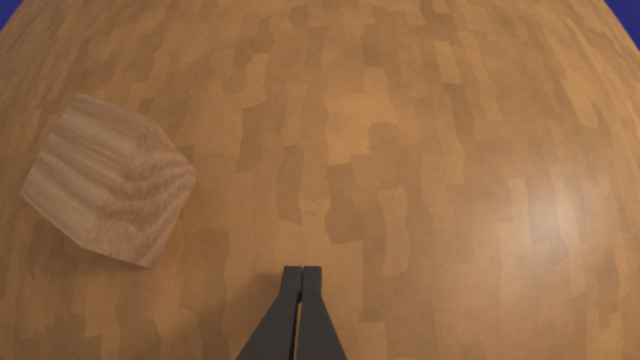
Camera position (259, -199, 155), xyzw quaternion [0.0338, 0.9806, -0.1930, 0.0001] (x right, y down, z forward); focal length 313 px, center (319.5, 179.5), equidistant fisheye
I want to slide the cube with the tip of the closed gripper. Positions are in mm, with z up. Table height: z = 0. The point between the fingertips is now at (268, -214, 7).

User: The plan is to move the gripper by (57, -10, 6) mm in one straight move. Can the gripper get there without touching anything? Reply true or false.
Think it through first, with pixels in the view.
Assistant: Path of the gripper's tip: (303, 272) to (184, 254)
Height above the table: 7 mm to 14 mm
Nothing is in the way.
Answer: true
